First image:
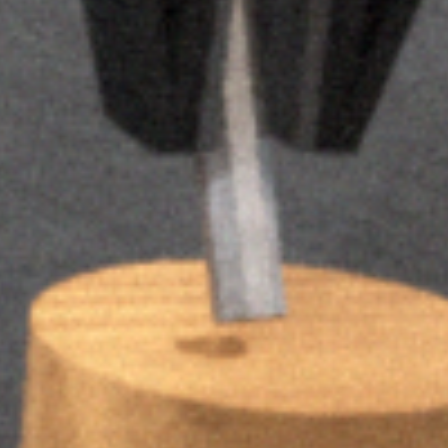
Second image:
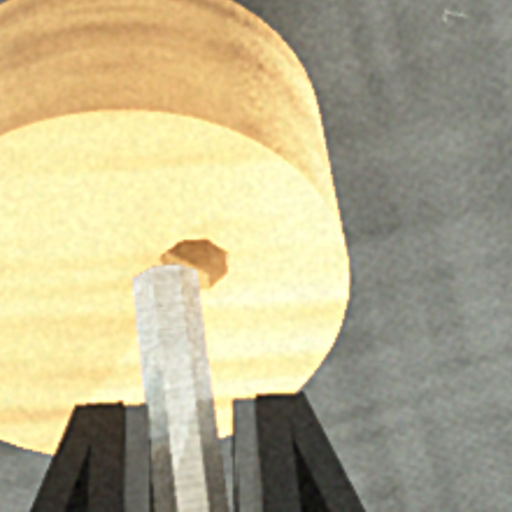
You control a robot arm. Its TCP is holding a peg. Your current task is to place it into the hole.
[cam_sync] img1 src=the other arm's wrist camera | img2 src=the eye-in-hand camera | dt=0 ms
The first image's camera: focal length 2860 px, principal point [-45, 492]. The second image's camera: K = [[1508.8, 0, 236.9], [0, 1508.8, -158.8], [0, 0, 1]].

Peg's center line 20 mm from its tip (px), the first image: [227, 116]
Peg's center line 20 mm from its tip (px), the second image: [187, 477]
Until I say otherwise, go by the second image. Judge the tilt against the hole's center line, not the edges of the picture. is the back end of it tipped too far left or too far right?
right
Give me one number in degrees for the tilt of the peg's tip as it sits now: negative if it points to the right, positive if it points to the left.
+4°
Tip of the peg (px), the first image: [250, 321]
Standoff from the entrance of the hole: 2.9 mm
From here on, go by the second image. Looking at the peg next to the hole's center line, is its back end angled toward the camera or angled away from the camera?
Away
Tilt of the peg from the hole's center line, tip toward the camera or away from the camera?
Toward
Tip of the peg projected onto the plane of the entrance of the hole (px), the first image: [247, 349]
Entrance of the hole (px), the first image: [211, 345]
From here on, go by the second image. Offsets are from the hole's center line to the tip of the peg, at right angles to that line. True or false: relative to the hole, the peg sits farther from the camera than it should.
False
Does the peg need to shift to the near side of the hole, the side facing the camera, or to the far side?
far
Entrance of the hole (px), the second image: [194, 267]
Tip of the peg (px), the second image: [164, 277]
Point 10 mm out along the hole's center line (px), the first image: [220, 246]
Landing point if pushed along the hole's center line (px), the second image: [163, 257]
